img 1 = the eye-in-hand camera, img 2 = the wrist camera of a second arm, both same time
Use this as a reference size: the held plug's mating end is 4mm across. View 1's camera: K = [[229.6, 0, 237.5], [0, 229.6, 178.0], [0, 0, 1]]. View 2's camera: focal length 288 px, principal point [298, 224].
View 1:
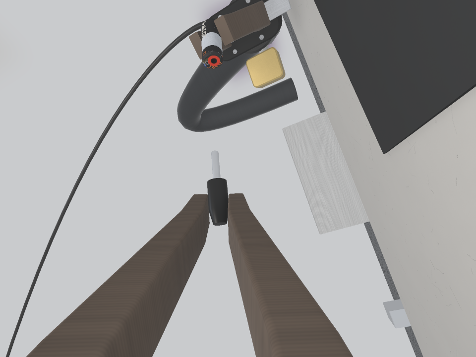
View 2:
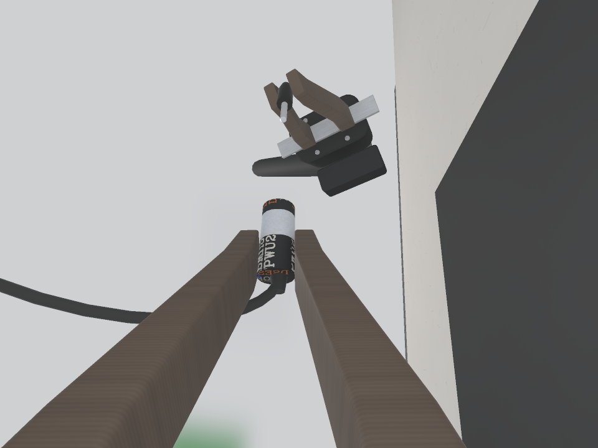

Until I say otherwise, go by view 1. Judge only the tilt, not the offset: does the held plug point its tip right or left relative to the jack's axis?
Left

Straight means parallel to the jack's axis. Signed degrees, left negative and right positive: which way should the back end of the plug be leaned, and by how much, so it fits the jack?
-1.6°

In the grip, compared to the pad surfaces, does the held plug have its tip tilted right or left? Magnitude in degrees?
Left, 4.6°

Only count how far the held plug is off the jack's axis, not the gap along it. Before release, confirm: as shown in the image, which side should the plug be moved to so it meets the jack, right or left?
Right

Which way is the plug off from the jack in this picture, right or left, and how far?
Left, 2.0 mm

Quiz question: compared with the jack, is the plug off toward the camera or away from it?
Toward it

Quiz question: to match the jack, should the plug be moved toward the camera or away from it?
Away from it

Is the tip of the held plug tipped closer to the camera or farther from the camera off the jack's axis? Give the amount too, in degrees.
Farther, 0.2°

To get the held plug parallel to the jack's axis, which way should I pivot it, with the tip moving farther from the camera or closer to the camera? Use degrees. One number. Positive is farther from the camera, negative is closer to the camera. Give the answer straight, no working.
-0.2

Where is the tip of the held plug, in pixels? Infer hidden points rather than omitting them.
[214, 151]

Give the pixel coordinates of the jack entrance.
[213, 60]

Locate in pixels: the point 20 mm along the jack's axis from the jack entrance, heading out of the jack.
[215, 83]

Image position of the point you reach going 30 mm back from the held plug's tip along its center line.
[218, 204]

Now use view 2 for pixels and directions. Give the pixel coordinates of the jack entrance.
[281, 206]

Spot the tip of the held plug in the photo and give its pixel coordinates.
[283, 120]

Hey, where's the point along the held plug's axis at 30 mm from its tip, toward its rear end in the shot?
[285, 94]

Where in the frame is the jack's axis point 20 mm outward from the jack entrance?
[282, 176]

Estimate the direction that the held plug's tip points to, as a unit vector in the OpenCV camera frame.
[-0.02, 0.80, -0.60]

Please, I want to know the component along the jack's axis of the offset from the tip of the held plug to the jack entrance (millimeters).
71.6 mm

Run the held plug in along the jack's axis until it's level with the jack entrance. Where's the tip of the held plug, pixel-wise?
[279, 209]

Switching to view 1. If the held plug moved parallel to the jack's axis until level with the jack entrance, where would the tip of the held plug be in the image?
[210, 59]

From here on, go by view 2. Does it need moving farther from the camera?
No.

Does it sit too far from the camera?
Yes.
